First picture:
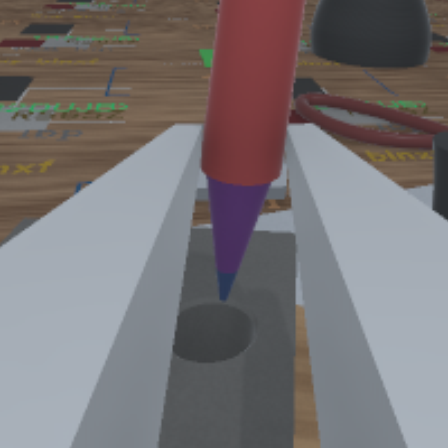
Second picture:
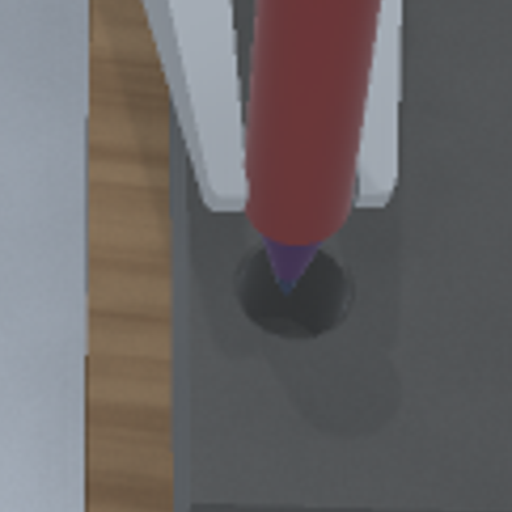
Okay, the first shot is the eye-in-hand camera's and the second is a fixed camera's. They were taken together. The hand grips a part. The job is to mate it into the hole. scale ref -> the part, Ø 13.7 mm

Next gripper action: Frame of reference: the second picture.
Swing the part's back end 4° right, pivoting on its leading end. Shift the part 1.0 mm right and 2.8 mm away from the camera. Then push it straight in.
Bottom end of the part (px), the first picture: (223, 298)
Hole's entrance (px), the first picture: (210, 327)
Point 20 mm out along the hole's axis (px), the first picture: (216, 216)
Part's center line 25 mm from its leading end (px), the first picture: (241, 161)
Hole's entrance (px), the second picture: (294, 286)
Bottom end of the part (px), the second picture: (286, 289)
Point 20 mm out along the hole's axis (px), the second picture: (314, 212)
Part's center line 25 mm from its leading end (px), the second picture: (296, 193)
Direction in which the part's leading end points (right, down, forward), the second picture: [0.02, 0.47, 0.88]
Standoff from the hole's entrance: 3.7 mm
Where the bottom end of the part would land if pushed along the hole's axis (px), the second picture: (282, 302)
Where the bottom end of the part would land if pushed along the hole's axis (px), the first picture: (222, 318)
